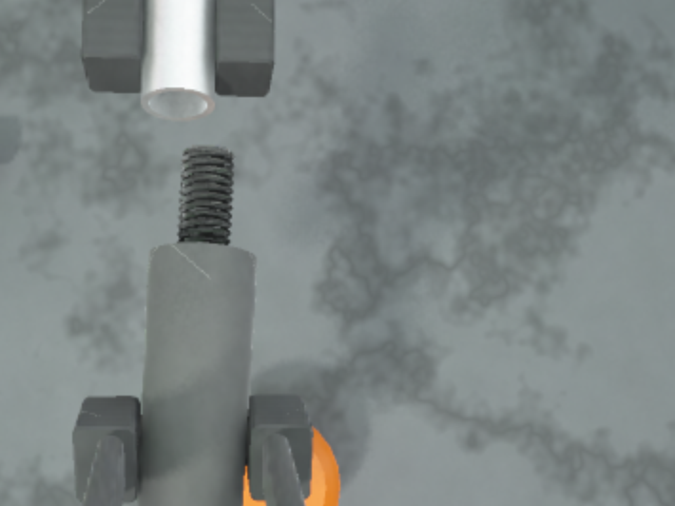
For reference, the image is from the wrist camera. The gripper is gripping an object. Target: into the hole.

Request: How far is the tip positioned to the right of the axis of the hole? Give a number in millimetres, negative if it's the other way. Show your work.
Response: Tip at x=208, y=154, hole at x=177, y=104
Gap along the axis ≈ 9.1 mm
Pushed straight in, it lands at x=209, y=106
Its miss has a component of 31.4 px to the right
Scale that way ≈ 5.4 px/mm
Offset = 31.4 / 5.4 = 5.8 mm
Answer: +5.8
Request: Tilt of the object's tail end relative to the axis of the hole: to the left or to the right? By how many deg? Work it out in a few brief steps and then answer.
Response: Tip at x=208, y=154
50 mm back along its center line: x=194, y=423
If it were straight, that would be at x=203, y=423
The difference has a component of 9.4 px to the left
At about 5.59 px/mm, that's 9.4 / 5.59 = 1.7 mm
Its tail end leans asin(1.7 / 50) = 2° that way, so its tip points to the right
Answer: left, 2°
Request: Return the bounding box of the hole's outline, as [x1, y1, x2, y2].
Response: [148, 91, 206, 117]
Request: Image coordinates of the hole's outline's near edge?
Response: x=177, y=91
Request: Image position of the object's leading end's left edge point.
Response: x=182, y=152
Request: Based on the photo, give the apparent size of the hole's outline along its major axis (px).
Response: 58 px
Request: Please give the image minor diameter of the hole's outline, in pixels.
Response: 26 px
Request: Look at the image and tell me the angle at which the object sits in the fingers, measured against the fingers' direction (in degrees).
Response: 64°
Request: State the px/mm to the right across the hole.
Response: 5.4
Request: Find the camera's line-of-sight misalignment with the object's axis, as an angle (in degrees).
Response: 68°
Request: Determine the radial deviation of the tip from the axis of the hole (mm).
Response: 5.8 mm
